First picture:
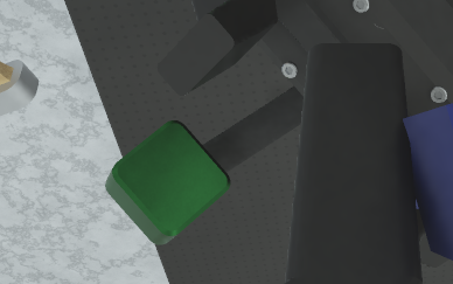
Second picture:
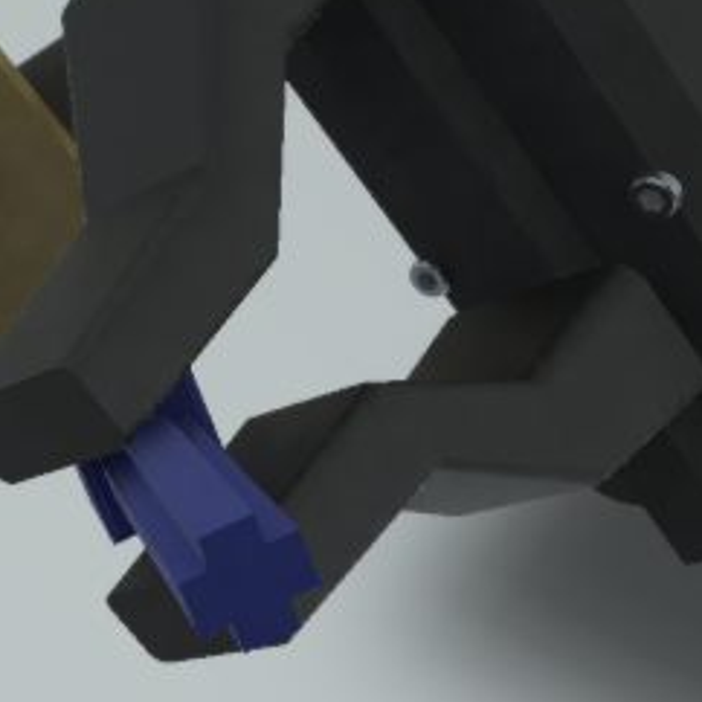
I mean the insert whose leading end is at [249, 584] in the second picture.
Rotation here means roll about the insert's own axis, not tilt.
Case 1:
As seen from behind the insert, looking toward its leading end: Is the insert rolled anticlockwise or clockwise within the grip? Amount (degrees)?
anticlockwise, 16°

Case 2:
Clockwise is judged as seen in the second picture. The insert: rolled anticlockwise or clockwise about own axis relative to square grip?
clockwise
